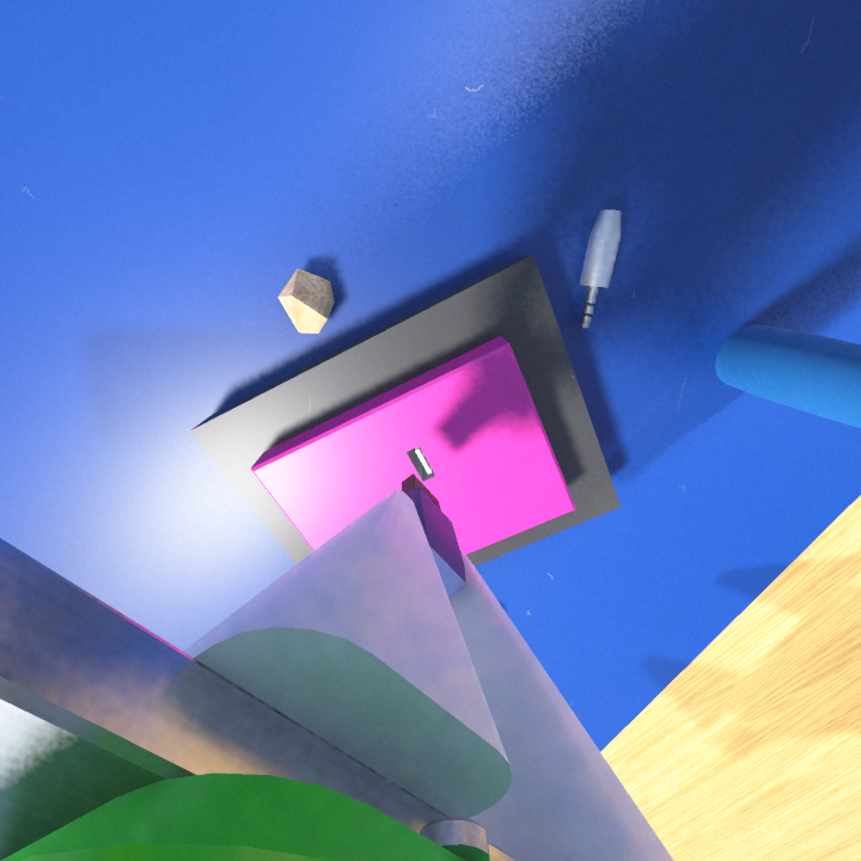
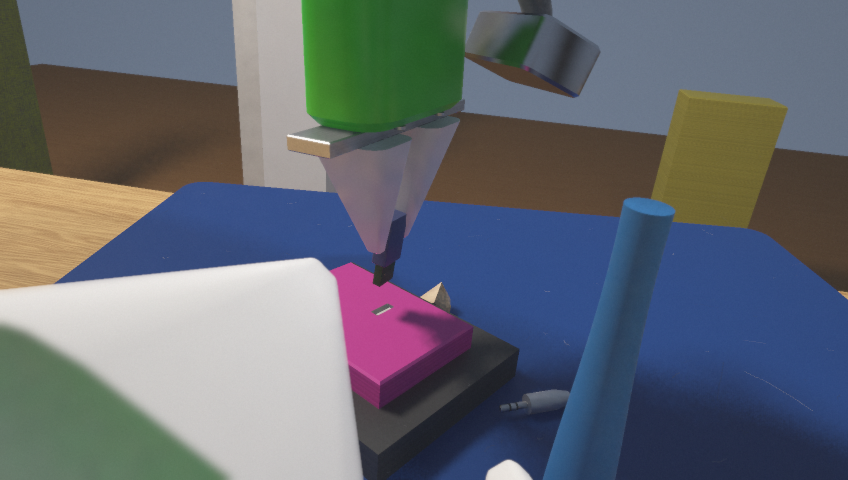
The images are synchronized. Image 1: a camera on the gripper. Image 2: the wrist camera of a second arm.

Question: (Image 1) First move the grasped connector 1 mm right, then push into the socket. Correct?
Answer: Not yet. Tilt the grasped connector's tail end 4 deg left and 5 deg away from the camera, pivoting on its tip. Roll it 12 deg clockwise, as seen from its tail end. Then make that move, and slide it straight in.
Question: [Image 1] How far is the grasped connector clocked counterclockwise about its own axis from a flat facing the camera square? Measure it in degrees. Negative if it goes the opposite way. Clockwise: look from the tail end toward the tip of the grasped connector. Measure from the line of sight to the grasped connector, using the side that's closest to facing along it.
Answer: 31
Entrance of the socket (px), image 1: (421, 464)
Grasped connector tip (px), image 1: (420, 492)
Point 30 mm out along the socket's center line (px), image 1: (423, 519)
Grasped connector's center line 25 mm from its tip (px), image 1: (428, 542)
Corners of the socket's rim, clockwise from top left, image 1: (405, 452), (419, 446), (435, 475), (422, 481)
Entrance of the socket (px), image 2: (382, 309)
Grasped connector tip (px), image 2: (382, 281)
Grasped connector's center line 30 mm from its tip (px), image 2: (391, 227)
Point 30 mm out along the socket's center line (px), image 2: (385, 256)
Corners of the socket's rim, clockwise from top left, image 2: (370, 311), (387, 303), (394, 306), (377, 315)
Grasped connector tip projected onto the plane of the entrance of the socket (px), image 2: (381, 308)
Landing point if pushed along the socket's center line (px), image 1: (419, 465)
